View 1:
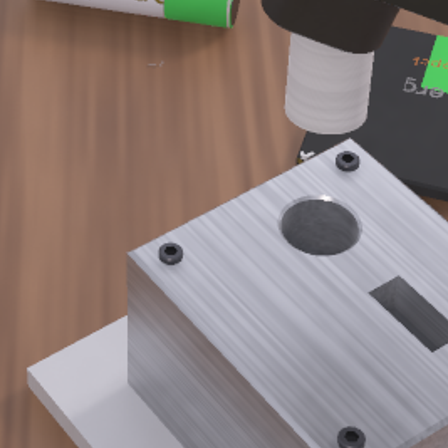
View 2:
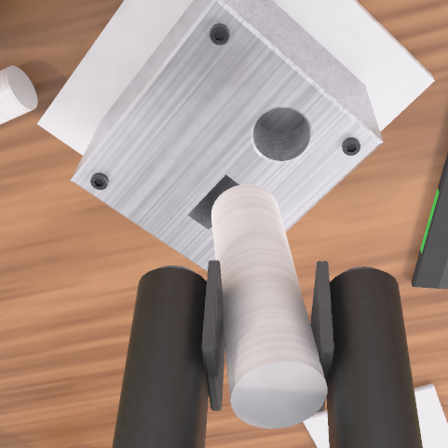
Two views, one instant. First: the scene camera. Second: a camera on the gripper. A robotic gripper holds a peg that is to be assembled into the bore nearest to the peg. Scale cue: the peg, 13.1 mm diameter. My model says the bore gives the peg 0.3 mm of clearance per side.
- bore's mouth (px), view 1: (319,225)
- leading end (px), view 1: (325,110)
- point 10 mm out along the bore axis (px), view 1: (323,185)
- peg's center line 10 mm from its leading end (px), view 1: (330,59)
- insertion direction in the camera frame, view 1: [0.06, 0.77, 0.64]
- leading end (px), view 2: (245,214)
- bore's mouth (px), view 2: (281,136)
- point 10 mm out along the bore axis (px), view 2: (282,155)
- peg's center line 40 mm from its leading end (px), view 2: (273,363)
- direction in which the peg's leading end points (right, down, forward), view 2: [-0.12, -0.58, 0.80]
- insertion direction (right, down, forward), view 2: [0.02, -0.59, 0.81]
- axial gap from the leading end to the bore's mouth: 34.6 mm
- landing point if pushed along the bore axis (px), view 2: (250,135)
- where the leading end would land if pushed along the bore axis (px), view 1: (312,255)

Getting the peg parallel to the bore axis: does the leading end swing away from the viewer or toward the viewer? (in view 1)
away

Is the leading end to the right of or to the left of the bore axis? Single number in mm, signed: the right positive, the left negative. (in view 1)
-0.8

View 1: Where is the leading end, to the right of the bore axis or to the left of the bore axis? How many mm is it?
left, 0.8 mm

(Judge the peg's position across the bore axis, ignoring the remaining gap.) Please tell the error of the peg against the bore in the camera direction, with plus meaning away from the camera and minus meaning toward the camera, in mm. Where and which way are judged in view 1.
-7.4 mm
